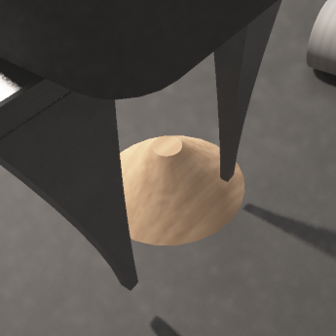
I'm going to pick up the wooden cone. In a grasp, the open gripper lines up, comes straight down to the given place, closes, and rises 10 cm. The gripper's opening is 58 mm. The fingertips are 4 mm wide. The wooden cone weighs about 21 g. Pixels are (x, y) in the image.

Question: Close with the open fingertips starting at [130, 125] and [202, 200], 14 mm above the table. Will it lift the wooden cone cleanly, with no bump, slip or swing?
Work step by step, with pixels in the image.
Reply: Way in: clear.
The fingers overlap it by 10 mm from their tips.
They meet a corner or a slope.
That's too steep for friction to hold.
Answer: No
